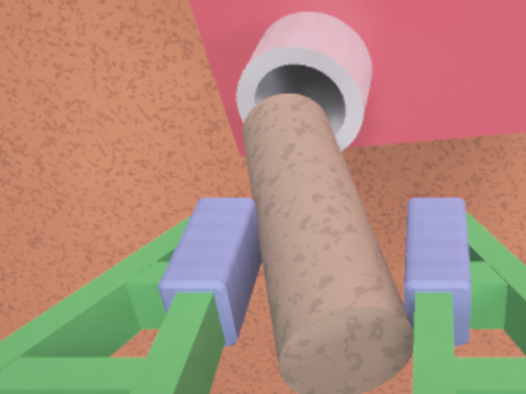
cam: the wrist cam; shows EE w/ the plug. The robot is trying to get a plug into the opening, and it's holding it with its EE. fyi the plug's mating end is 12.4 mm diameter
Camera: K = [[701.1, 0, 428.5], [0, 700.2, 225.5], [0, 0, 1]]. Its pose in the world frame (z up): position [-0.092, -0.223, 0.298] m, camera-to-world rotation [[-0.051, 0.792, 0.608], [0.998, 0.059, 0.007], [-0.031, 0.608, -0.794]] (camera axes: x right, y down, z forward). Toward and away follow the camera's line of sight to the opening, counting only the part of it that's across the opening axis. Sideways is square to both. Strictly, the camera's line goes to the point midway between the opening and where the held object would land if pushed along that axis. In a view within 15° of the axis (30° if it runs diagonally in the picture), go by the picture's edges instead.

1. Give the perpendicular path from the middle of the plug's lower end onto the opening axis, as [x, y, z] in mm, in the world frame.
[0.8, 0.3, 0.0]

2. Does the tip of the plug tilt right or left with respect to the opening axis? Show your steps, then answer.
Tip at [286, 131]
30 mm back along its center line: [329, 285]
If it were straight, that would be at [229, 280]
The difference has a component of 95.5 px right
At about 9.88 px/mm, that's 95.5 / 9.88 = 9.7 mm
Its rear end leans asin(9.7 / 30) = 19° that way, so its tip points left
Answer: left

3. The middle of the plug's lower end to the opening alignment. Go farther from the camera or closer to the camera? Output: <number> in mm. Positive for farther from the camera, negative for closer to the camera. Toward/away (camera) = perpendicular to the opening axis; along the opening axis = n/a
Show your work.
Tip at [286, 131], opening at [300, 106]
Gap along the axis ≈ 8.7 mm
Pushed straight in, it lands at [298, 101]
Its miss has a component of 3.8 px closer to the camera
Scale that way ≈ 6.0 px/mm
Offset = 3.8 / 6.0 = 0.6 mm
Answer: 0.6

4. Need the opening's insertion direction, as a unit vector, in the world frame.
[0.00, 0.00, -1.00]
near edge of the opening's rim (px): [314, 68]
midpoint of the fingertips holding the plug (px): [334, 227]
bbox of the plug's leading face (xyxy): [242, 93, 328, 166]
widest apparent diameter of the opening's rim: 94 px
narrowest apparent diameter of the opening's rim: 79 px
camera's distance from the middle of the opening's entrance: 10.5 cm
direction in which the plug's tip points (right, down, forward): [-0.29, -0.63, 0.72]
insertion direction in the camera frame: [0.03, -0.61, 0.79]
